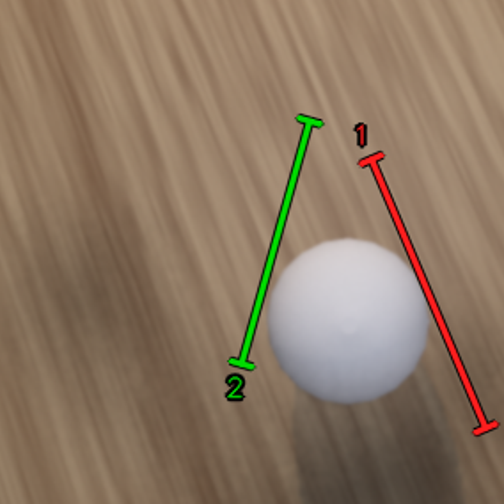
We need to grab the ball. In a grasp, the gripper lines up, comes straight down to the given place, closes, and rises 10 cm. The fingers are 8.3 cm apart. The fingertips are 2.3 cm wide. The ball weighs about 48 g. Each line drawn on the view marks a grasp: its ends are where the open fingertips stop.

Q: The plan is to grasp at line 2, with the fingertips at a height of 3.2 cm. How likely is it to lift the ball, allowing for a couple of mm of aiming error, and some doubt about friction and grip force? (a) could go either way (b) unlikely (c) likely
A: b
